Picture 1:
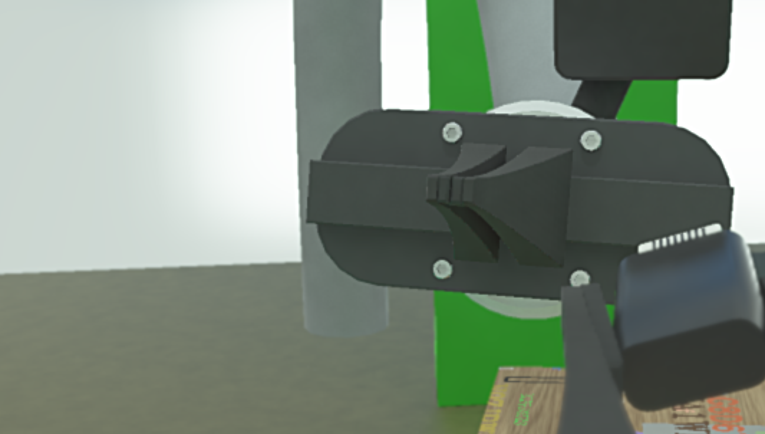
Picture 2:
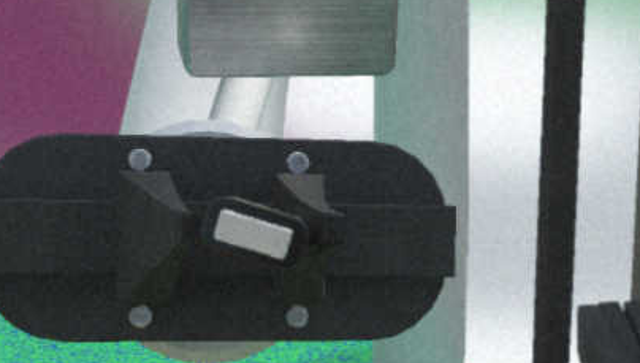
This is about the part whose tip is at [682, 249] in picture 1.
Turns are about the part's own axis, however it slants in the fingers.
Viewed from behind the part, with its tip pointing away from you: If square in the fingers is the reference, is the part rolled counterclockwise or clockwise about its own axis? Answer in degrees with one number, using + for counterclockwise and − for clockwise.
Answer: 16
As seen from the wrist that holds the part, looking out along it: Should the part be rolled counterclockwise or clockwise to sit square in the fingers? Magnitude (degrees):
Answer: Clockwise, 16 degrees
